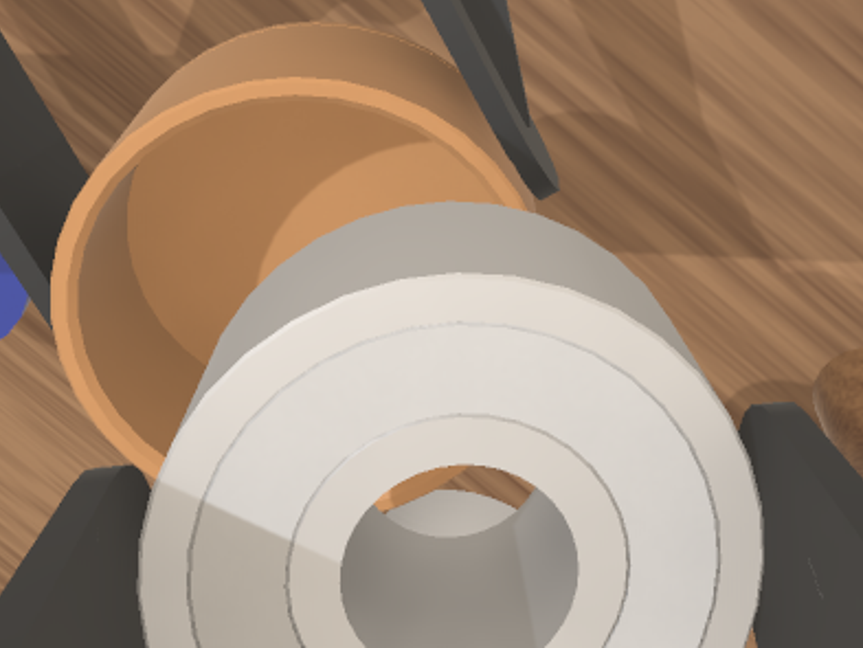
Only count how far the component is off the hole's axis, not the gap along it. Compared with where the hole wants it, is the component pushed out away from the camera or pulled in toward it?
Pushed out
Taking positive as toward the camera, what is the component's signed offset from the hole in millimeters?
-1.8 mm
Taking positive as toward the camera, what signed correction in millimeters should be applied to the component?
+1.8 mm
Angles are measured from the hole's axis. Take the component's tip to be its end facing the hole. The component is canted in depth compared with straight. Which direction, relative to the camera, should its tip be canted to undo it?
Toward the camera
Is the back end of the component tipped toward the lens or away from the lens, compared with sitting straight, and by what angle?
Toward the lens, 8°
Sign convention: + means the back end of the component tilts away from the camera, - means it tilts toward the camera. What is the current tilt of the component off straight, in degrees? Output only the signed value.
-8
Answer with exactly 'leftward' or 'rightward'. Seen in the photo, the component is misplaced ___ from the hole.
rightward
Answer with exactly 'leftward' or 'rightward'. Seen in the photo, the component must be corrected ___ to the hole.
leftward
